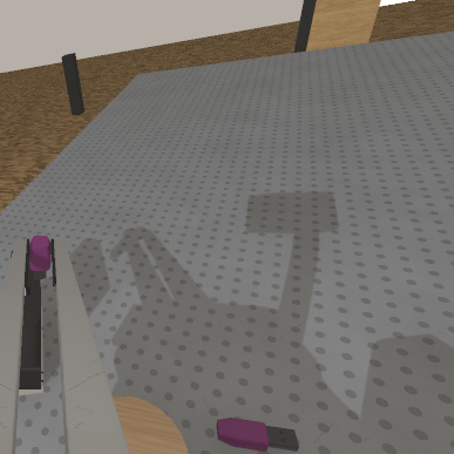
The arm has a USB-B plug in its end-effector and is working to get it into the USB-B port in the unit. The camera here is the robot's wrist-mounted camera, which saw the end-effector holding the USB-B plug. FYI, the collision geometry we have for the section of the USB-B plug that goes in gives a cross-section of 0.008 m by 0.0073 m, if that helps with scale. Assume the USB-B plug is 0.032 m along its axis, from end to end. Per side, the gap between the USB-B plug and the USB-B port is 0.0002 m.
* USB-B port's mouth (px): (23, 290)
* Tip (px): (39, 273)
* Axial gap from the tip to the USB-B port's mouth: 9 mm
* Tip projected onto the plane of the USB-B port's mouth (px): (39, 285)
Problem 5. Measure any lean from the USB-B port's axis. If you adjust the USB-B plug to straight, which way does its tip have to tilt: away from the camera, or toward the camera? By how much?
Toward the camera, 18 degrees
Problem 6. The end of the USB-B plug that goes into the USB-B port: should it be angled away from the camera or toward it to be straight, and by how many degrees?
Toward the camera, 18°
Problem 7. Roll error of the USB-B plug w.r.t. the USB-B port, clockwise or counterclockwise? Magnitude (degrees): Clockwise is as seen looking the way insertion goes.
Unclear from this view: somewhere between 24° clockwise and 5° counterclockwise. A closer look or another angle would help.
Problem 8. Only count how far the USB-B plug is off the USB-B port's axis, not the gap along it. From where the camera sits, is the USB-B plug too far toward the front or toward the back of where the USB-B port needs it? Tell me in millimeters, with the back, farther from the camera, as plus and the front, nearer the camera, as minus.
+4 mm
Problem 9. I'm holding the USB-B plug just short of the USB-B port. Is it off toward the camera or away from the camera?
It's off away from the camera.
